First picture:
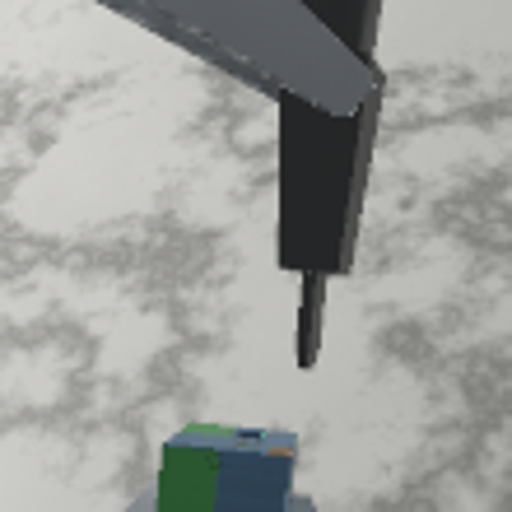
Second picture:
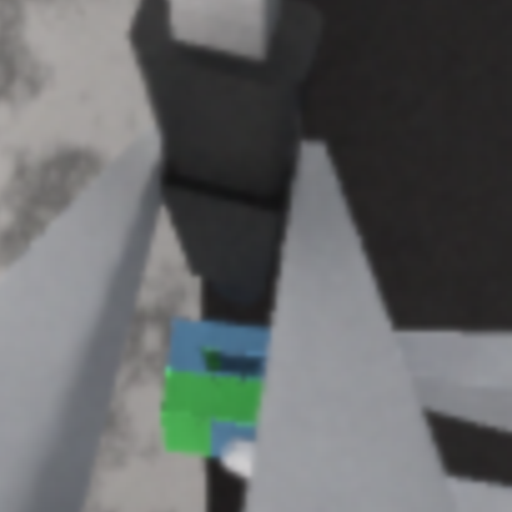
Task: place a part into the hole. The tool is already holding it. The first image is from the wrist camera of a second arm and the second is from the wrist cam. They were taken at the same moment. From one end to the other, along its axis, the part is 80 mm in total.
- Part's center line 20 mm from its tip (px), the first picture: (321, 202)
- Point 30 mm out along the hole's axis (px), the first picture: (274, 184)
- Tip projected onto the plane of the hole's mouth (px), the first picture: (298, 438)
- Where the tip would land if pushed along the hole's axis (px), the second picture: (237, 322)
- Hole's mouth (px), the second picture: (233, 362)
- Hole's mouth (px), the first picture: (250, 434)
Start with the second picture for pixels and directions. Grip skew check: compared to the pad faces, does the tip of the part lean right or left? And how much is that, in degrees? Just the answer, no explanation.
1° right
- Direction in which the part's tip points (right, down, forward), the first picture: [-0.10, 0.99, 0.13]
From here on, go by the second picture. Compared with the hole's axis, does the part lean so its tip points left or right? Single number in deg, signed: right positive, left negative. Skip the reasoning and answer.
1
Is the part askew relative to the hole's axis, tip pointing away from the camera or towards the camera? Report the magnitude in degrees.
0°
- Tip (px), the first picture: (305, 369)
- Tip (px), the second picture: (237, 297)
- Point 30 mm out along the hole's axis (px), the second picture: (232, 267)
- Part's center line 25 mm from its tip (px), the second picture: (233, 208)
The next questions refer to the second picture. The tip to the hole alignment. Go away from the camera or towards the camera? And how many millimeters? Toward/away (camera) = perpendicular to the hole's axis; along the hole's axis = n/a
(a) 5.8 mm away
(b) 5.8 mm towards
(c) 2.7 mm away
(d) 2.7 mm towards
b
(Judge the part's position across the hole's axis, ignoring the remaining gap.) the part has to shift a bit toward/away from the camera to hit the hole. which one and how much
toward, 5.8 mm
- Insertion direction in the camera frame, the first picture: [-0.10, 0.98, 0.15]
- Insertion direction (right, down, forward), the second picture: [-0.02, 0.50, 0.87]
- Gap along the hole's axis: 8.4 mm
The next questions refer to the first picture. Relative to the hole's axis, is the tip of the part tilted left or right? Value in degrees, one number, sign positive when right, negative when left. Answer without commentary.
0
